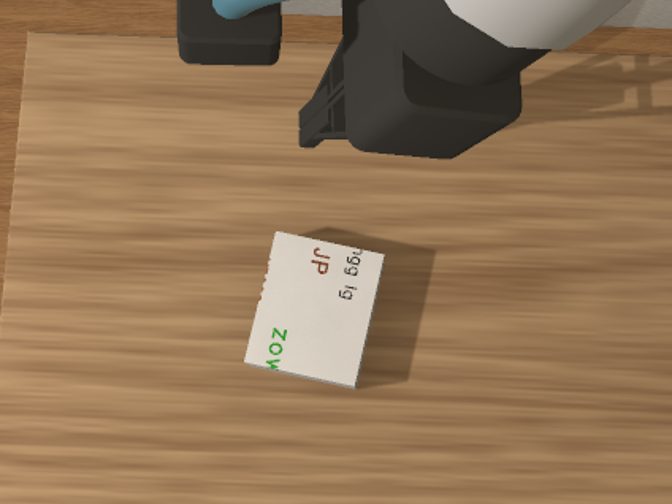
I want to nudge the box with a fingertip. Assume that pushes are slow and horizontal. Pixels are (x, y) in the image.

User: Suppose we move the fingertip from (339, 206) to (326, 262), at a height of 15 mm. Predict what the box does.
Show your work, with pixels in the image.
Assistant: In the image, it goes mostly down.
The center of mass is at (316, 310).
The push's line passes through the center of mass.
Pushing down, through the center of mass, slides it with almost no turn.
Answer: It slides along with almost no turn.
